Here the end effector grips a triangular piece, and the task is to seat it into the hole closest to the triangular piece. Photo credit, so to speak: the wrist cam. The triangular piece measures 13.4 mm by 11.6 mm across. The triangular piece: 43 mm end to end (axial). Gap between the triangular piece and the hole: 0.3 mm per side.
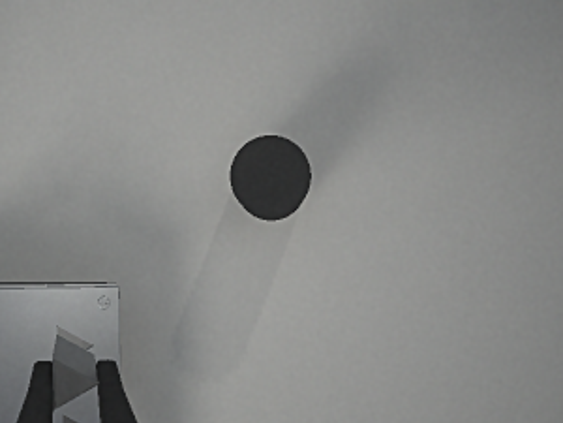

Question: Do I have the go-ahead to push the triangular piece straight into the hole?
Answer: Yes. It's lined up and straight, so slide it straight in.
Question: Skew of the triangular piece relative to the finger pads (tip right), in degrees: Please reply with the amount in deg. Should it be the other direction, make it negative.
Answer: 0
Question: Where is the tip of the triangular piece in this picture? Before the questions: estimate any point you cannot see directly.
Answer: (69, 354)
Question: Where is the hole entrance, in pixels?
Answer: (69, 346)
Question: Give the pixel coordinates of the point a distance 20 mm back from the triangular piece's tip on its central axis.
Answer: (69, 366)
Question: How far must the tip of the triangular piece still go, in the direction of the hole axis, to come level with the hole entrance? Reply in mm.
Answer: Unclear from nearly end-on: probably 13 to 34 mm. A look from the side would settle it.
